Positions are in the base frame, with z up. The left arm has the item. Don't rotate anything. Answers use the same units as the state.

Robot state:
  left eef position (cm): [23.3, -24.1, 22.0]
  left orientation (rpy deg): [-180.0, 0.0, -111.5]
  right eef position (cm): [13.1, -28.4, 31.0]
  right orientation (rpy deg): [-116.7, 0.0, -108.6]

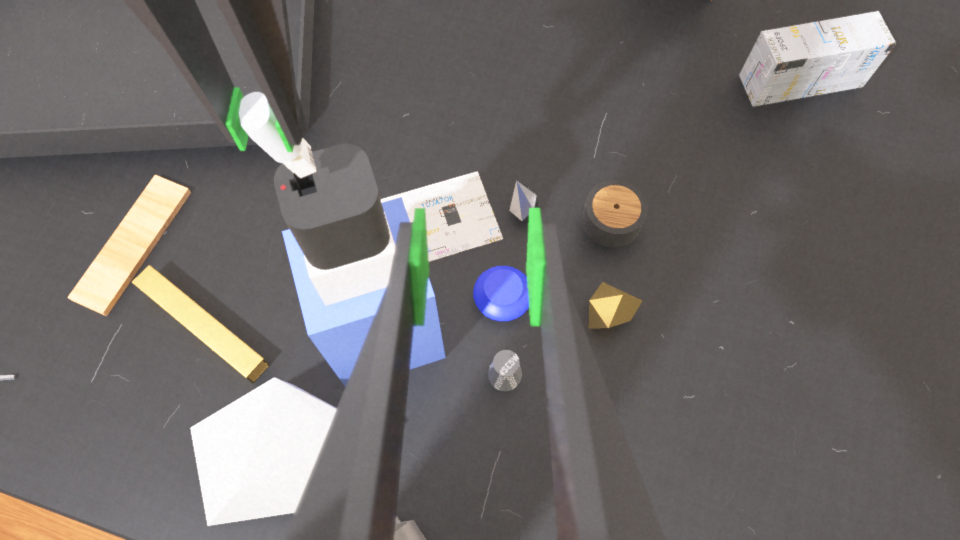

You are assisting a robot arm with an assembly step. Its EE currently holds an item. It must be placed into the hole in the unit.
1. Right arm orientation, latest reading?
[-116.7, 0.0, -108.6]
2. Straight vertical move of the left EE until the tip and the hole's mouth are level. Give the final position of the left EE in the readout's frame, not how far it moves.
[23.3, -24.1, 20.6]
